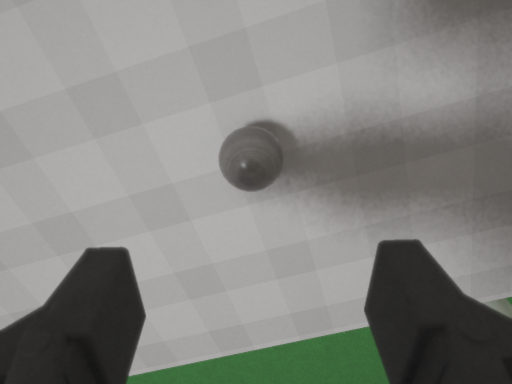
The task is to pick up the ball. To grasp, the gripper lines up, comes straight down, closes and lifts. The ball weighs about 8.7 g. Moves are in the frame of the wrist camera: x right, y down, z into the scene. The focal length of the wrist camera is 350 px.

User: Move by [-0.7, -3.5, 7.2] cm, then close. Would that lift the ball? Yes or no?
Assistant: Yes

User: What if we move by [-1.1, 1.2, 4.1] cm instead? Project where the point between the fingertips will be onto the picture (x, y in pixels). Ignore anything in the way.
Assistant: [224, 285]

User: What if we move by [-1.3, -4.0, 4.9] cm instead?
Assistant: [221, 147]
